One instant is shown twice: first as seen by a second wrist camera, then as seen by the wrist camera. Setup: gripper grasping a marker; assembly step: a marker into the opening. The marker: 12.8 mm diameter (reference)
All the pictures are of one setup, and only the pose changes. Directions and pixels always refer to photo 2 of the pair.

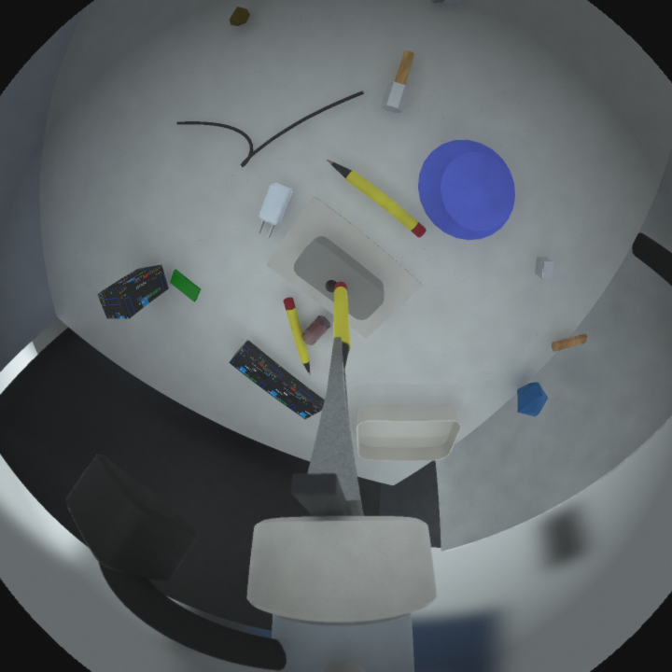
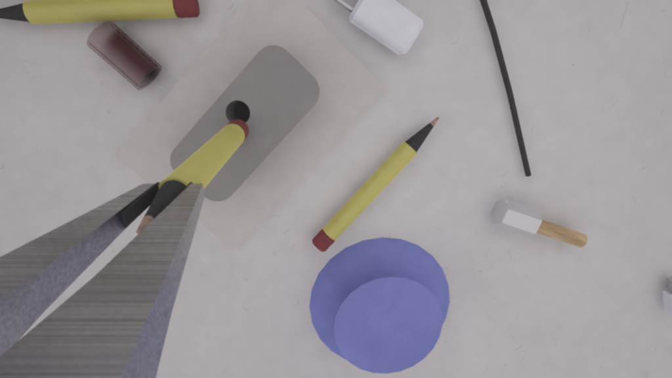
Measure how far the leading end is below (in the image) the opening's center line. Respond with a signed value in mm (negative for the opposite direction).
9.6
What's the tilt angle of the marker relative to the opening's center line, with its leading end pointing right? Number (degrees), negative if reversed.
5
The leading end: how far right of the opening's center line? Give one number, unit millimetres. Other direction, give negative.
0.1
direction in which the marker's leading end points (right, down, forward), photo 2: [0.00, -0.38, 0.93]

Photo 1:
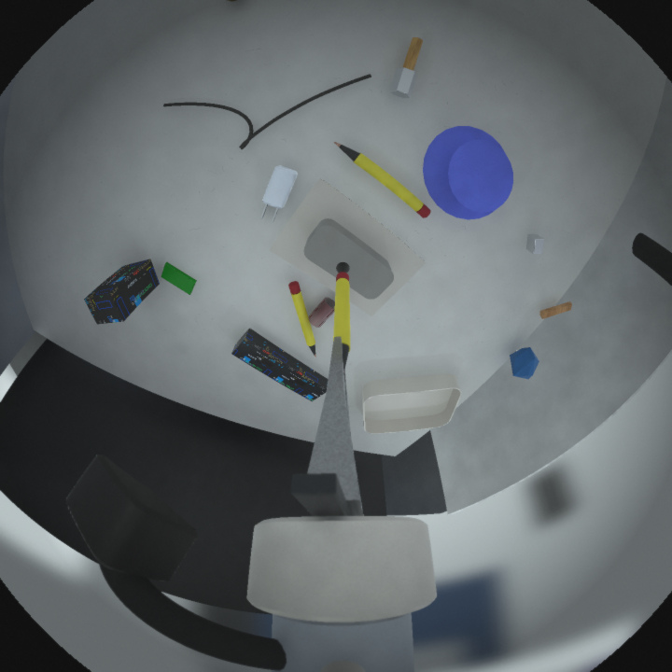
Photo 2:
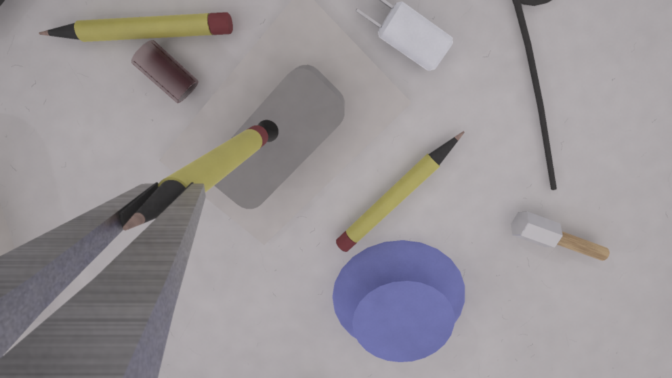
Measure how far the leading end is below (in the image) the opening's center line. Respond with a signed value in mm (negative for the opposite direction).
-0.7
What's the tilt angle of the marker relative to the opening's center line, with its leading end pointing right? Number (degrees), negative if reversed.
6
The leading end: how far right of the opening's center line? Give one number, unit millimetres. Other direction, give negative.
-2.7
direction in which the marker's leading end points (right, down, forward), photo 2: [0.12, -0.34, 0.93]

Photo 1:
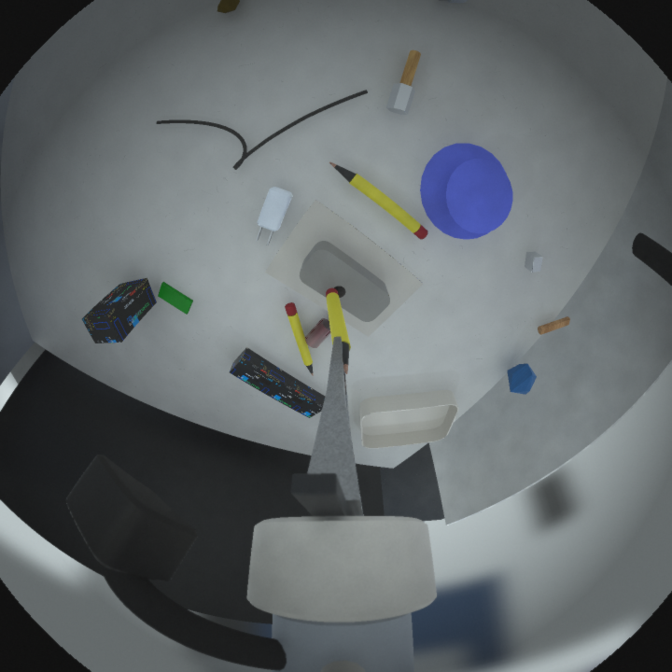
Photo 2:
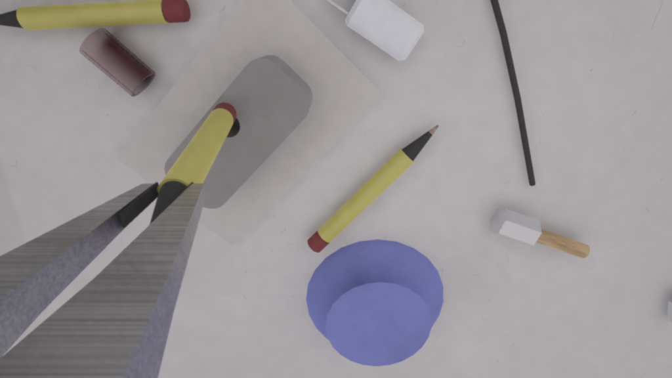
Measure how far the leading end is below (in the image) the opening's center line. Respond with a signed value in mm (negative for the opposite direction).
-7.5
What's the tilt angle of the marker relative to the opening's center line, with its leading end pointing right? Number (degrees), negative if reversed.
-4
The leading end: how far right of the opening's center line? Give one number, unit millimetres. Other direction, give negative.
-0.3
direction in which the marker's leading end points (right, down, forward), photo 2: [-0.07, -0.47, 0.88]
